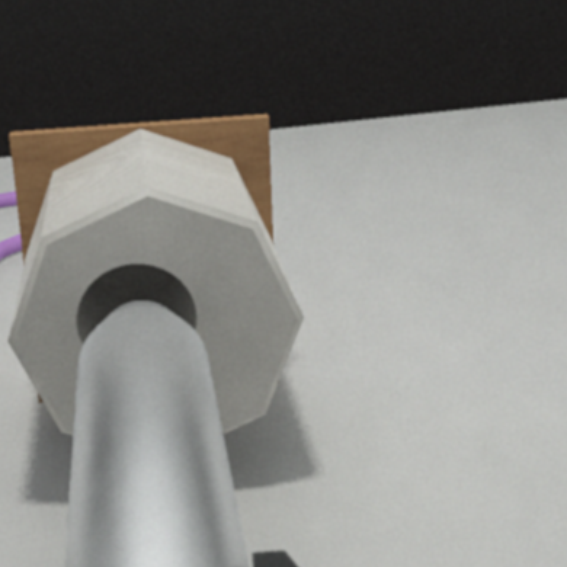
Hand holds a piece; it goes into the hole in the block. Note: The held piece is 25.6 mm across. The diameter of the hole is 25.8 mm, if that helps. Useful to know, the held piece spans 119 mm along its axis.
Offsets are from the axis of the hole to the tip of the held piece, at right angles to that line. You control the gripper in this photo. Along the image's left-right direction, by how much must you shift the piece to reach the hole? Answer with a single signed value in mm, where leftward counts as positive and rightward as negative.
+0.7 mm
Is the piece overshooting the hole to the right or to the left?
right
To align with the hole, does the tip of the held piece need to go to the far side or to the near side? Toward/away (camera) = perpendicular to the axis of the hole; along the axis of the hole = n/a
near side
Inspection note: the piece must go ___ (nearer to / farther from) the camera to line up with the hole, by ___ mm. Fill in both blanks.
Nearer to, 0.8 mm
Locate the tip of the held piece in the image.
[141, 338]
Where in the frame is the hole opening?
[136, 320]
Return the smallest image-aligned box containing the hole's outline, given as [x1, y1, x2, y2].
[76, 263, 196, 375]
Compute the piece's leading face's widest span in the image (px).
81
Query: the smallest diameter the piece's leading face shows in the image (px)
74
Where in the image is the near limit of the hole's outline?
[133, 263]
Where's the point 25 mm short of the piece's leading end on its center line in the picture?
[144, 391]
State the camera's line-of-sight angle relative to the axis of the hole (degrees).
22
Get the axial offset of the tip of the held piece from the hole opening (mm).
8.1
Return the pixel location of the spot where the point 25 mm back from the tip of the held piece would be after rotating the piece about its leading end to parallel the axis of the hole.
[144, 391]
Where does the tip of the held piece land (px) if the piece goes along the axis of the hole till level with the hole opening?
[140, 323]
